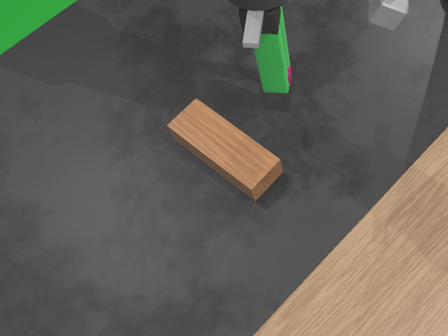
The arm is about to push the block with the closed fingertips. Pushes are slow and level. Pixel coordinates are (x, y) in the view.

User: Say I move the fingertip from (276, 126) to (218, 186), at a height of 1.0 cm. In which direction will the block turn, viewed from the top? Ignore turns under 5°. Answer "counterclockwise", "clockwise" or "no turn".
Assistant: clockwise
